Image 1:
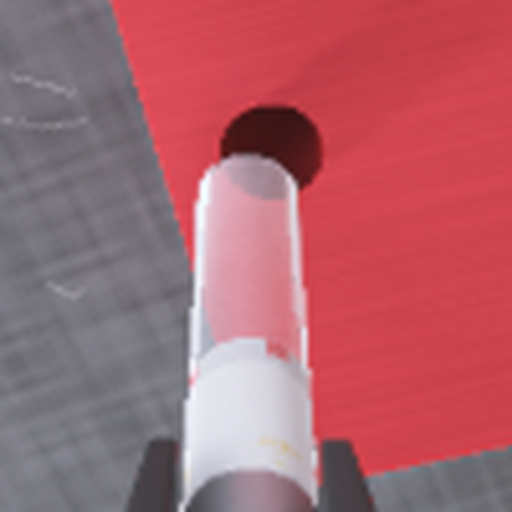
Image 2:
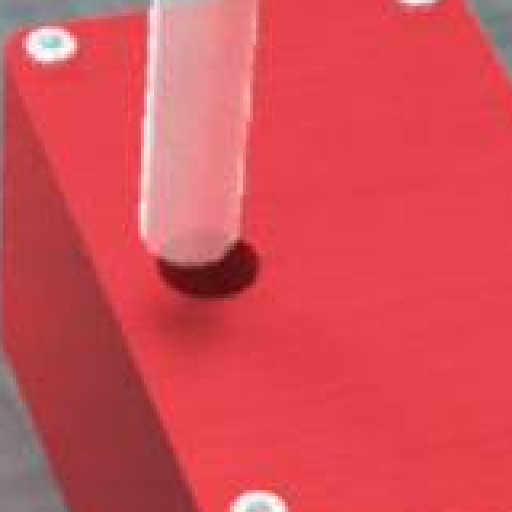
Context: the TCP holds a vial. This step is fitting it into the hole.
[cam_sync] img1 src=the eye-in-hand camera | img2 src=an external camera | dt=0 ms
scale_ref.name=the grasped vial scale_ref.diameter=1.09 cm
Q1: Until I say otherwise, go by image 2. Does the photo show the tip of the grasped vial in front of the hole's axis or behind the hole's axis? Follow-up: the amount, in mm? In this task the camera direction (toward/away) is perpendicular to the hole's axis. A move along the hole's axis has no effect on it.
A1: in front, 2.7 mm
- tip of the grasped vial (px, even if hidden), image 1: [248, 195]
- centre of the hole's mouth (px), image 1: [271, 152]
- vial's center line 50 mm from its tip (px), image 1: [250, 456]
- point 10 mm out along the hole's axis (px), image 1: [273, 191]
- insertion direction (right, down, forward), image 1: [-0.01, -0.47, 0.88]
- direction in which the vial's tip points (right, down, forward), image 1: [-0.01, -0.47, 0.88]
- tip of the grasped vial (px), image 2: [188, 235]
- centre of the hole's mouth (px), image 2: [208, 264]
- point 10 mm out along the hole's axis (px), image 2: [213, 195]
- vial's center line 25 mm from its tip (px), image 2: [201, 54]
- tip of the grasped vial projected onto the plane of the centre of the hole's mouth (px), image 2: [185, 278]
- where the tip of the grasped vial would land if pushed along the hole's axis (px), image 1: [247, 171]
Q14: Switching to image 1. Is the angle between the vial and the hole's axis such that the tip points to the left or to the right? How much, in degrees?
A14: 0 deg
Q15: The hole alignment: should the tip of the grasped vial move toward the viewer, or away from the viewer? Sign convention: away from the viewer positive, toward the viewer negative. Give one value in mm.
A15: -2.3
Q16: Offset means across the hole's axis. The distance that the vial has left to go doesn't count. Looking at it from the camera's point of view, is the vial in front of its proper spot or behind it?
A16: behind
